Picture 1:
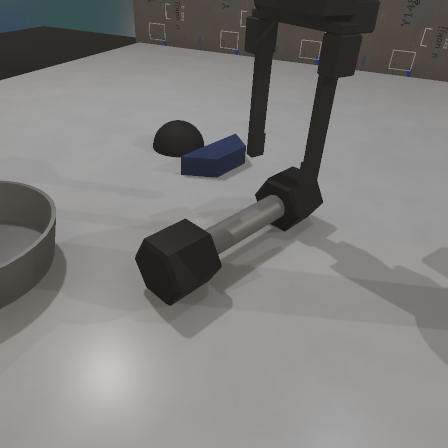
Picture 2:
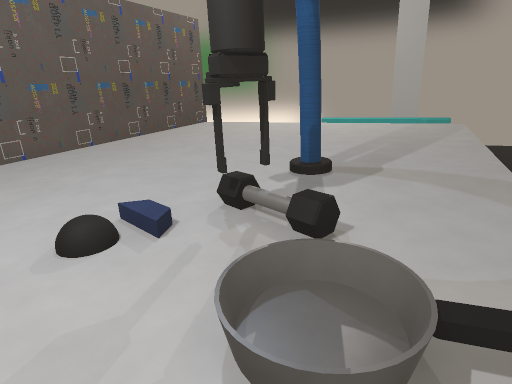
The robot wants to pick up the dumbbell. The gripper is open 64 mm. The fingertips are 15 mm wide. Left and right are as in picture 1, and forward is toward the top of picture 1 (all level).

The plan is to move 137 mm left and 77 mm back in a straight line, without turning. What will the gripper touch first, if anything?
Nothing
